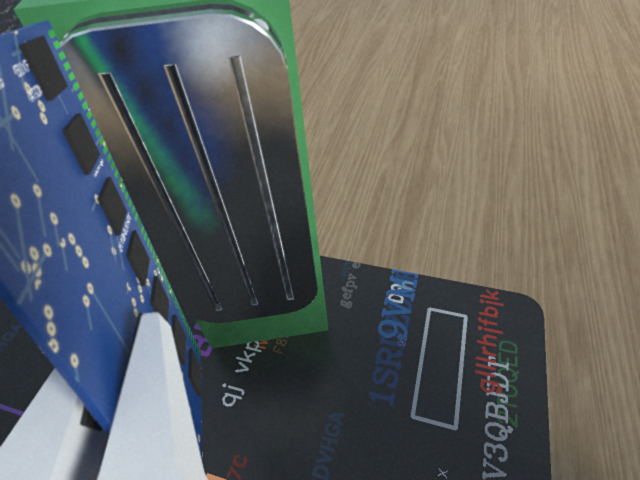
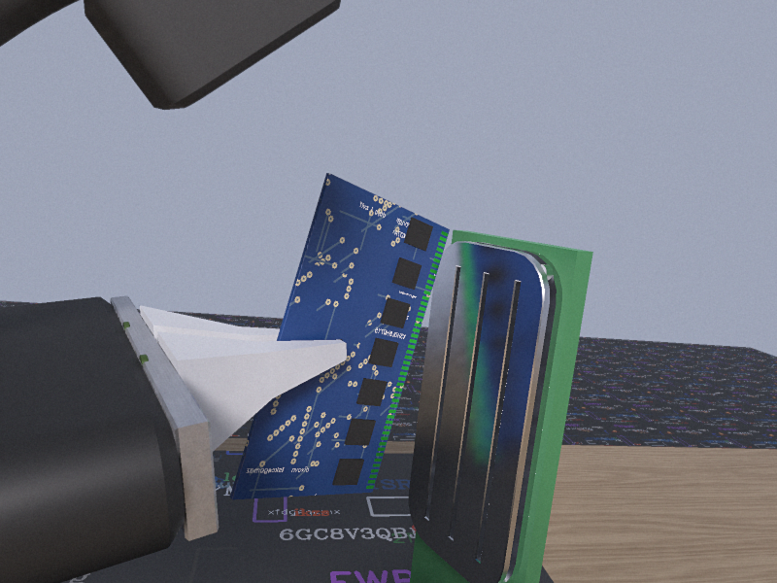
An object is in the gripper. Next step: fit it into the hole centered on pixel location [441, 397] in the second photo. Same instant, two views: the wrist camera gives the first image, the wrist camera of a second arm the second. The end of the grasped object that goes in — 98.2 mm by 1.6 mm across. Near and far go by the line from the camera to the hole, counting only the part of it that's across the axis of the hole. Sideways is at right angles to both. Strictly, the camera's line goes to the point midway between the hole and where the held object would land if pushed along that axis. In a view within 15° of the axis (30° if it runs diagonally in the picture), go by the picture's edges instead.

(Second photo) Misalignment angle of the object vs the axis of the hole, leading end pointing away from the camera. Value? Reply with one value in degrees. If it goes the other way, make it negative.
13
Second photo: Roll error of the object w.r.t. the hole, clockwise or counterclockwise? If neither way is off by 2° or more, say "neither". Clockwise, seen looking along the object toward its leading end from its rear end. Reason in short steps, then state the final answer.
Across its leading end, its midline runs from (373, 484) to (446, 236)
Matched to the hole, that would run from (371, 483) to (448, 236)
So it's rolled about 1° counterclockwise
Final answer: neither
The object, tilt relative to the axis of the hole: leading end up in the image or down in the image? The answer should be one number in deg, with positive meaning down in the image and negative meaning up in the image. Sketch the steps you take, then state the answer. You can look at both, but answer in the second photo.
Leading end at (410, 359)
50 mm back along its center line: (299, 338)
If it were straight, that would be at (280, 372)
The difference has a component of 29.2 px up in the image
At about 3.29 px/mm, that's 29.2 / 3.29 = 8.9 mm
Its rear end leans asin(8.9 / 50) = 10° that way, so its leading end points down in the image
Final answer: 10
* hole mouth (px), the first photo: (178, 226)
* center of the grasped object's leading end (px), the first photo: (141, 229)
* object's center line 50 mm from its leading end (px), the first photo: (109, 380)
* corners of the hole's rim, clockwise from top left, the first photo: (105, 84), (113, 83), (219, 306), (215, 307)
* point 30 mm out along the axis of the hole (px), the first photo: (167, 307)
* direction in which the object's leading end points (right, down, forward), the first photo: [-0.25, -0.53, 0.81]
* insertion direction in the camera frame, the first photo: [-0.13, -0.75, 0.65]
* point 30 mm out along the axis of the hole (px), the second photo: (374, 407)
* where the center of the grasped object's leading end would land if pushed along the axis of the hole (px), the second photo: (440, 356)
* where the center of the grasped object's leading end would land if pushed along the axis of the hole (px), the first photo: (149, 192)
